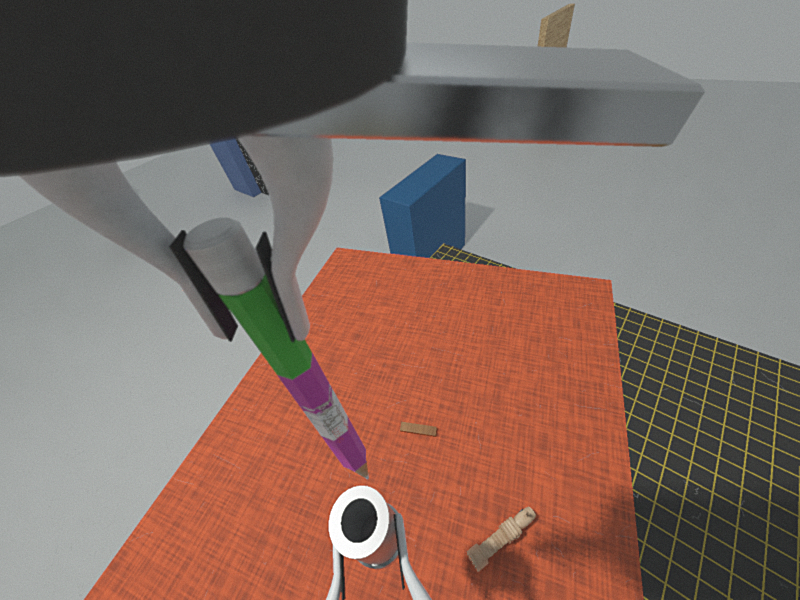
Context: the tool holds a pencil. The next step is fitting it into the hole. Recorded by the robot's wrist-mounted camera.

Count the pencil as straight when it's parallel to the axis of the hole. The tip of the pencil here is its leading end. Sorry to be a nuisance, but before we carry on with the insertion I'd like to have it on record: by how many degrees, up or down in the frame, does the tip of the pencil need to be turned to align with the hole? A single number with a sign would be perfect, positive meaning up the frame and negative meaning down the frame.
+5°

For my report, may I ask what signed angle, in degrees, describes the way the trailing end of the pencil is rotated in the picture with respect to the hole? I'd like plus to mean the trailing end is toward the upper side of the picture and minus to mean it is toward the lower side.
+5°

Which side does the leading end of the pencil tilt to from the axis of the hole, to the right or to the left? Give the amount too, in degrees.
right, 2 deg

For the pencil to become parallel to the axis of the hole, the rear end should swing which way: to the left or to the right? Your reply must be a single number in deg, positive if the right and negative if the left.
2

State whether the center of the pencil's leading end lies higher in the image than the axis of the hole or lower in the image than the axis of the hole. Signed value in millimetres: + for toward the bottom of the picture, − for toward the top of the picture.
-12.7

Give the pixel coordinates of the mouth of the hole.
(358, 519)

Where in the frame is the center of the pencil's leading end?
(367, 478)

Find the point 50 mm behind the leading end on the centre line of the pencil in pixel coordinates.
(331, 421)

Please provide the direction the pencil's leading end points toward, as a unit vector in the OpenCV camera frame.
[0.16, 0.73, 0.67]

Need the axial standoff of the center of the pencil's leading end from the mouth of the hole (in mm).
13.4 mm

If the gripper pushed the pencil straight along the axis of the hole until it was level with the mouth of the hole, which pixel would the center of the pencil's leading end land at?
(373, 485)

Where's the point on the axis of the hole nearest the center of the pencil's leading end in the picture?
(351, 514)

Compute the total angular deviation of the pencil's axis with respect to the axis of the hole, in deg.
6 deg
